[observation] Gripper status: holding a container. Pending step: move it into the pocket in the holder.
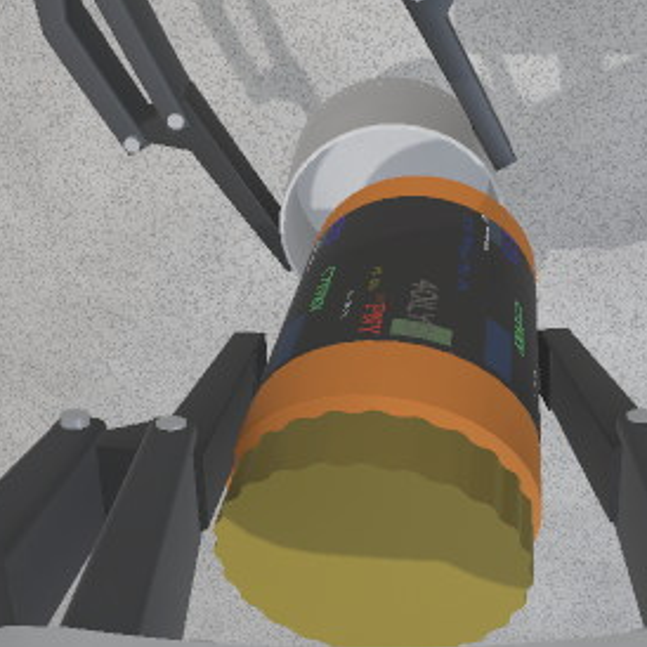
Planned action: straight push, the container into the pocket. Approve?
No. Swing the container's back end 8° right, pivoting on its leading end. Shift the container 0.8 cm left and 0.2 cm away from the camera. Then slide it straight in.
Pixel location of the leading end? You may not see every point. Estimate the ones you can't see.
[423, 270]
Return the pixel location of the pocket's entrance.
[393, 230]
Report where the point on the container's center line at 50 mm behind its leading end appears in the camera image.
[401, 401]
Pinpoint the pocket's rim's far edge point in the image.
[398, 320]
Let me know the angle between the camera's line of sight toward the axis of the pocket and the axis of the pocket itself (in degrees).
28°
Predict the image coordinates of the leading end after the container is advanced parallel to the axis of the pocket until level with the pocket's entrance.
[420, 222]
